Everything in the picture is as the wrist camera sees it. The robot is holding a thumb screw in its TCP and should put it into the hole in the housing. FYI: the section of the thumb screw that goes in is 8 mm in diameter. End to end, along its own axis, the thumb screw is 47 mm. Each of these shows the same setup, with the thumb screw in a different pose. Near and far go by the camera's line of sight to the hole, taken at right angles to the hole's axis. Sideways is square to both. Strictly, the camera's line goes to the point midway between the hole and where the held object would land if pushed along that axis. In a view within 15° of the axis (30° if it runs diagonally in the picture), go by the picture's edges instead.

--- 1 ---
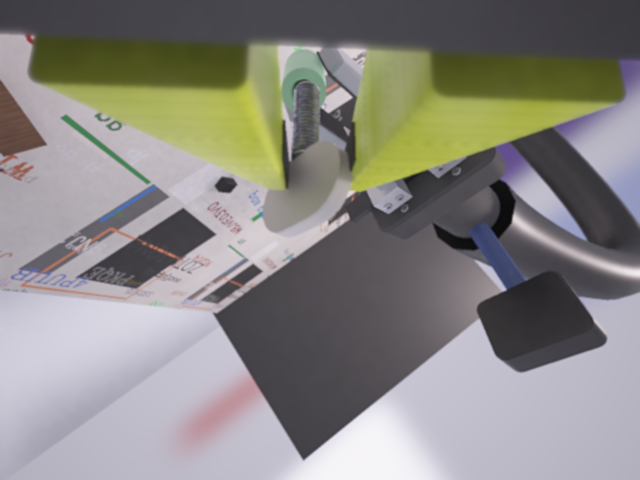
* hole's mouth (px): (303,92)
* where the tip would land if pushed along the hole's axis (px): (307,77)

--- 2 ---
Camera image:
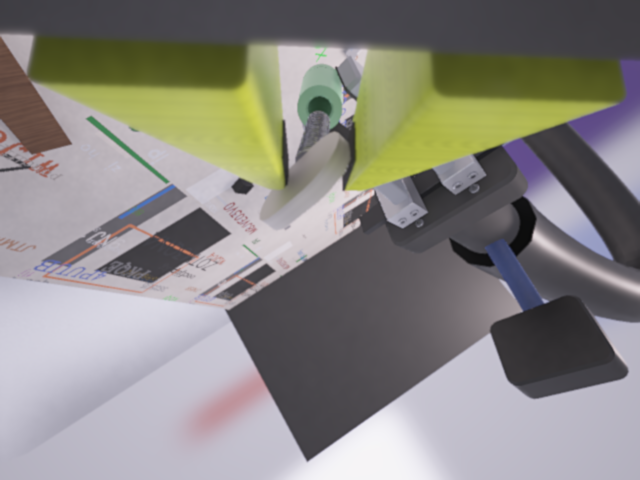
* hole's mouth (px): (319,109)
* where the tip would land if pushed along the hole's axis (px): (319,115)

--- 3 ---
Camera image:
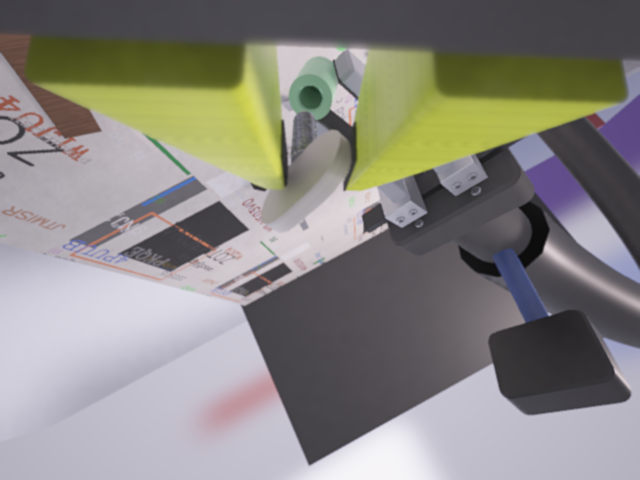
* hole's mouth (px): (310,98)
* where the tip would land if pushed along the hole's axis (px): (310,109)

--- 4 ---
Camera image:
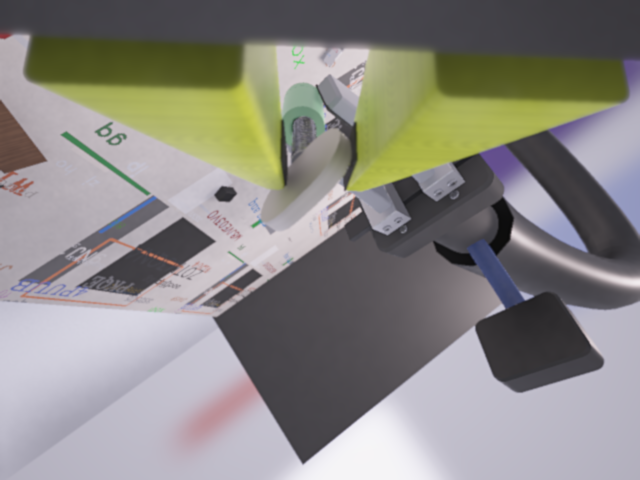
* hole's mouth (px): (302,128)
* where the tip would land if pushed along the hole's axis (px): (304,123)

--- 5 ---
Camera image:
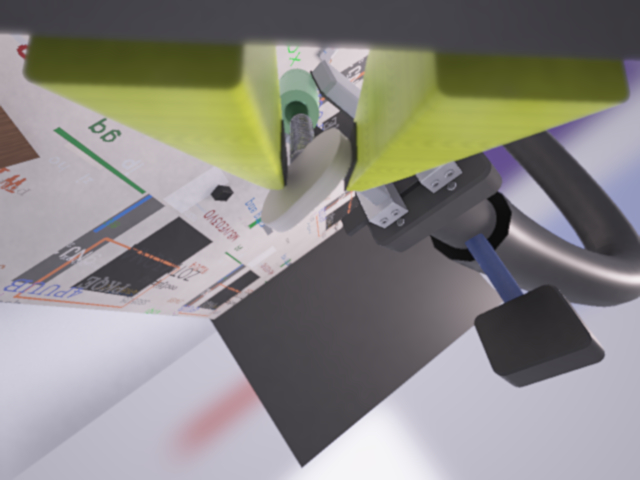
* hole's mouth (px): (296,113)
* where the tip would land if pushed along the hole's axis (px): (301,120)

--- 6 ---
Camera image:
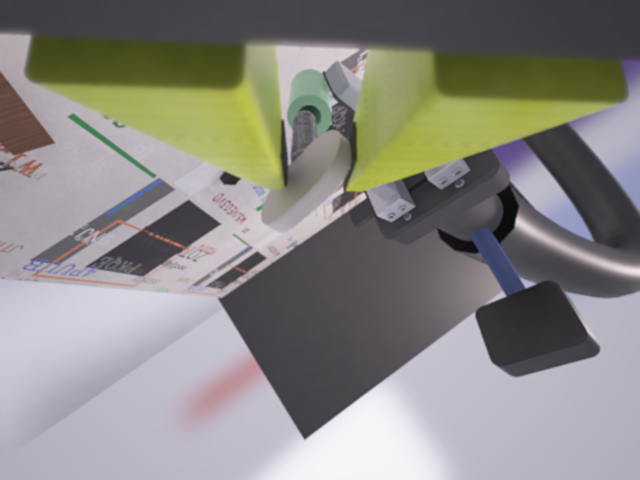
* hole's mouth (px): (309,117)
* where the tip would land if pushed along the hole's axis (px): (305,113)

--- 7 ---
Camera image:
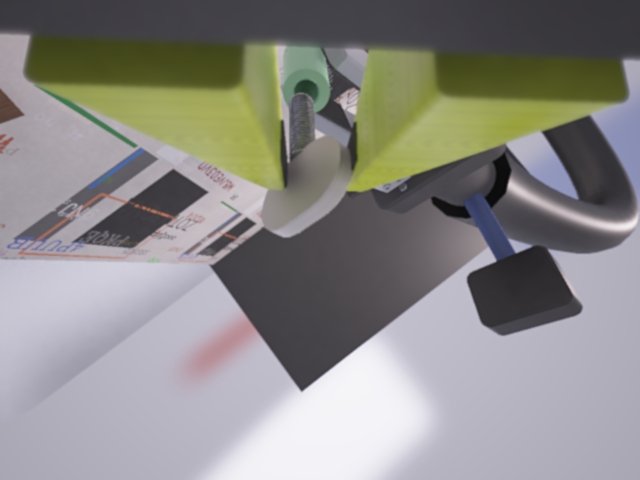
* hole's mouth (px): (306,92)
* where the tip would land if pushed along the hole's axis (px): (300,92)
